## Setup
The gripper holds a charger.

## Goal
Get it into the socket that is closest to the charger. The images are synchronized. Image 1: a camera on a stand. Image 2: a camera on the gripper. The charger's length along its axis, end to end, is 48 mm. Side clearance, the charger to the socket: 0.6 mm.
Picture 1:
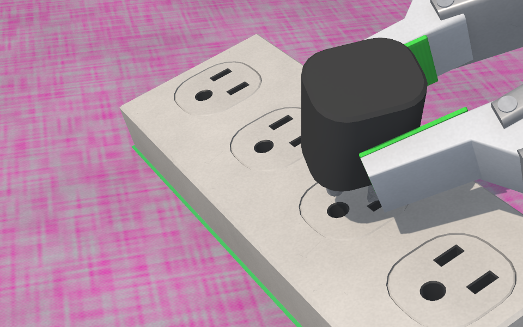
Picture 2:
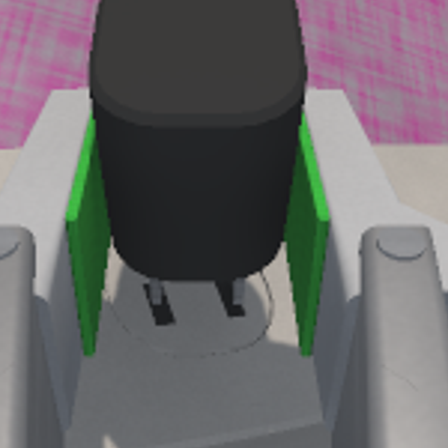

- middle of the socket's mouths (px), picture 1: (354, 199)
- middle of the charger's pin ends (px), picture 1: (353, 185)
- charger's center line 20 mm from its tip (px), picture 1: (357, 144)
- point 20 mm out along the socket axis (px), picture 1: (343, 148)
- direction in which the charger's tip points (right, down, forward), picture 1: [0.03, 0.58, 0.82]
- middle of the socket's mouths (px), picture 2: (185, 275)
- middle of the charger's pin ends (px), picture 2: (197, 262)
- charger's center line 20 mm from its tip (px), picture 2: (197, 184)
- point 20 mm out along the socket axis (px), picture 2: (222, 195)
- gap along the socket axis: 5 mm
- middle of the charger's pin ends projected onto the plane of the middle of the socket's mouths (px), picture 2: (189, 280)
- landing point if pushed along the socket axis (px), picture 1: (356, 197)
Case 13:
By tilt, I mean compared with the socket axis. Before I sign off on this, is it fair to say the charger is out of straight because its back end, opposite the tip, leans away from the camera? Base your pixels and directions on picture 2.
No
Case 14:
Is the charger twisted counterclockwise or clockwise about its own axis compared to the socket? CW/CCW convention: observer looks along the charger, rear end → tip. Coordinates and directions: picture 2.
clockwise
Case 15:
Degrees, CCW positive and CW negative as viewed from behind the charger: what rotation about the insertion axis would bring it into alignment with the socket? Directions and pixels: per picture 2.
18°
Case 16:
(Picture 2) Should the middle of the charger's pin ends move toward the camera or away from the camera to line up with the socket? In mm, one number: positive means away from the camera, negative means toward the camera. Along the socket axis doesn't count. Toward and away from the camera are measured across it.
+1
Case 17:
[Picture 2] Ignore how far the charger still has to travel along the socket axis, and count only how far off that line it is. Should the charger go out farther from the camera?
Yes
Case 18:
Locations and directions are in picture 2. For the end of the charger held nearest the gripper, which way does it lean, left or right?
left
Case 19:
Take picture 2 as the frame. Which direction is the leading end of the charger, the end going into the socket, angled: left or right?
right
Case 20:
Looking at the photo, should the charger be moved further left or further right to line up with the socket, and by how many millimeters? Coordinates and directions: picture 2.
Further left, 1 mm
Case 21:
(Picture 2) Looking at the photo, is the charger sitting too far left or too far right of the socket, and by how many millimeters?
Too far right, 1 mm
